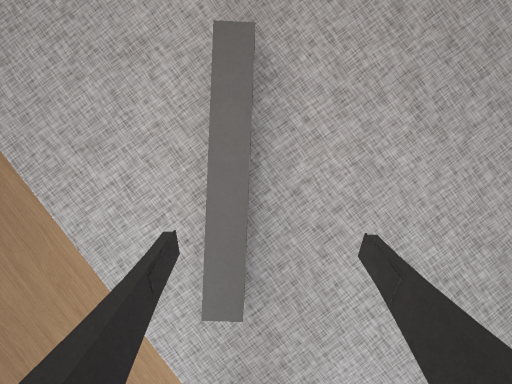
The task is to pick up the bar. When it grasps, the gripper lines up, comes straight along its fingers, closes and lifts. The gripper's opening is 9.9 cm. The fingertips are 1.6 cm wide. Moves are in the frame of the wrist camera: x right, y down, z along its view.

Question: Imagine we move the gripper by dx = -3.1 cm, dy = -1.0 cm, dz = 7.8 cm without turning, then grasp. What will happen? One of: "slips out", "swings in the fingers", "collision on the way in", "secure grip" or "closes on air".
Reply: secure grip

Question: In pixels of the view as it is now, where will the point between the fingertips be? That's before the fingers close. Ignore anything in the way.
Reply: [230, 211]
